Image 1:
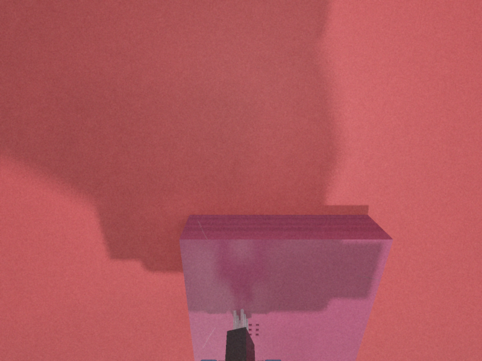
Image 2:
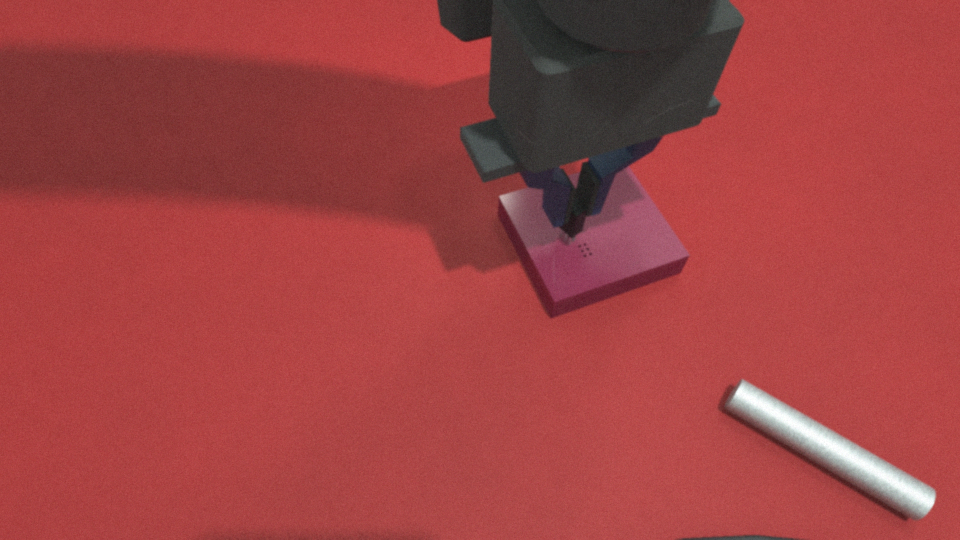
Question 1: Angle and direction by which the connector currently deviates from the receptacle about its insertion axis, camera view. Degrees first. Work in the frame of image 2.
19° counterclockwise

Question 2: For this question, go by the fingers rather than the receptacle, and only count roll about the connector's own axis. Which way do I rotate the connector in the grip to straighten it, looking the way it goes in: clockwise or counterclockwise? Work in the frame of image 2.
clockwise

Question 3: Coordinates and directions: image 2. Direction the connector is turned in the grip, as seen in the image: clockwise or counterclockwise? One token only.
counterclockwise

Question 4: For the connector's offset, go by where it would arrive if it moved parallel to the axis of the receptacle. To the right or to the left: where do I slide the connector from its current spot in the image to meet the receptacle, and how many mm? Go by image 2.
To the right, 8 mm

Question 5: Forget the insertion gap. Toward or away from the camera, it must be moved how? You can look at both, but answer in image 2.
Toward the camera

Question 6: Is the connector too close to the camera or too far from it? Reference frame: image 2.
Too far
